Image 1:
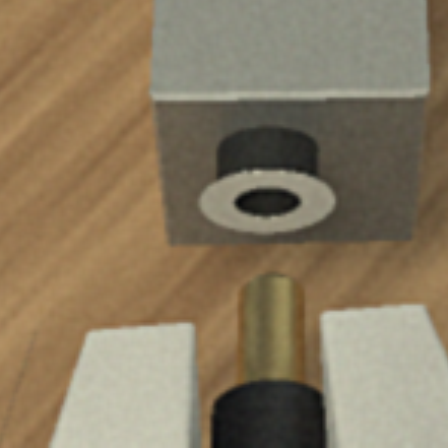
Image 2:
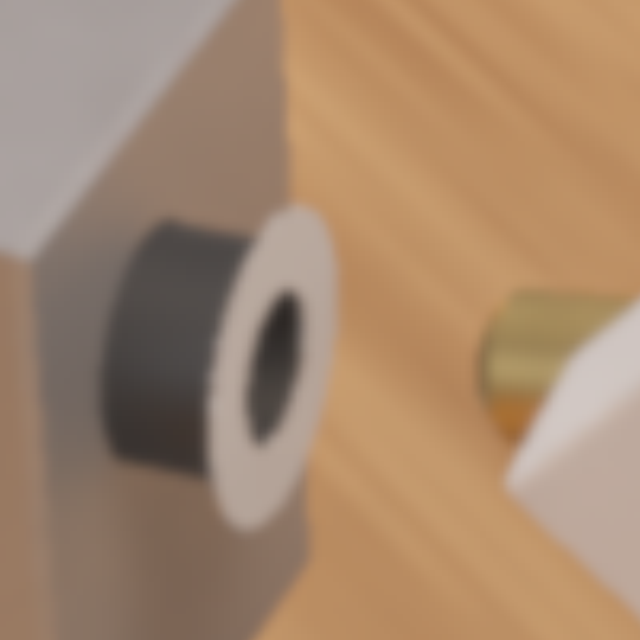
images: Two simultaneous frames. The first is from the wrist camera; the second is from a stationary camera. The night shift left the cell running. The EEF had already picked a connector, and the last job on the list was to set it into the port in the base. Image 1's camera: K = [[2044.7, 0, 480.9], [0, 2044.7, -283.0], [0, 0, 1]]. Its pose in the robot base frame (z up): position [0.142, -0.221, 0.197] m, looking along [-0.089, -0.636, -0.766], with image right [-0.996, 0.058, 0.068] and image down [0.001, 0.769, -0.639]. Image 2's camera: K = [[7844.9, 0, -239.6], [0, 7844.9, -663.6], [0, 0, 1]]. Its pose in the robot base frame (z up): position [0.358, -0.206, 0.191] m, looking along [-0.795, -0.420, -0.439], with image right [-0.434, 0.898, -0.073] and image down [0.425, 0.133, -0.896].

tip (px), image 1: [271, 285]
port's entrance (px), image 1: [267, 202]
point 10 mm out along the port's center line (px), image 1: [266, 313]
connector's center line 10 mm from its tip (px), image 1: [270, 397]
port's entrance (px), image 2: [274, 366]
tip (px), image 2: [497, 364]
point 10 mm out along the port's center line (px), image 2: [538, 420]
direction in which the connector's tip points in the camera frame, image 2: [-0.88, -0.02, 0.47]
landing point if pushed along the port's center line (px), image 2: [276, 319]
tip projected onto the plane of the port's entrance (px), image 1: [272, 192]
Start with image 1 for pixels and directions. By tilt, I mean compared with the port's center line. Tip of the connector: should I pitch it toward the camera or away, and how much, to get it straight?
Toward, 7°
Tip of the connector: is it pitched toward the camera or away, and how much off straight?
Away, 7°
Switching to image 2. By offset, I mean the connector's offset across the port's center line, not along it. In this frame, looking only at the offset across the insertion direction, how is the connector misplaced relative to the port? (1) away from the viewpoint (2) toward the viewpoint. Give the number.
2
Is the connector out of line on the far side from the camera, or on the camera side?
On the camera side, 0.7 mm.
